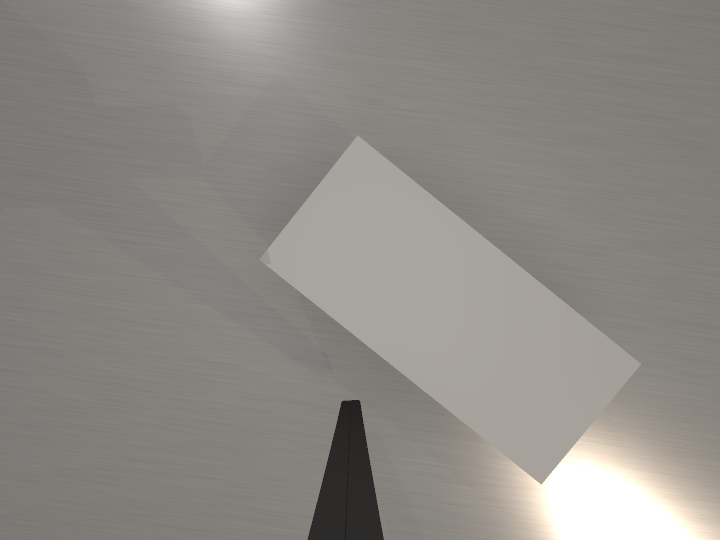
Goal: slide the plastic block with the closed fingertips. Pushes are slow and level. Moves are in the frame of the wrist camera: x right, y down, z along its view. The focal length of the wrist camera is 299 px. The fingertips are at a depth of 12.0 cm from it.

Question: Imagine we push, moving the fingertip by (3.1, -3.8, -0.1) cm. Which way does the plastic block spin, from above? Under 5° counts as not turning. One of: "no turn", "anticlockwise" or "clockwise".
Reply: no turn

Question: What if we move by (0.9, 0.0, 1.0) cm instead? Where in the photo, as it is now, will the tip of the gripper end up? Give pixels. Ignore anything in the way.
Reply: (372, 394)

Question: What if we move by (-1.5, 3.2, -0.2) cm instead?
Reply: (312, 489)
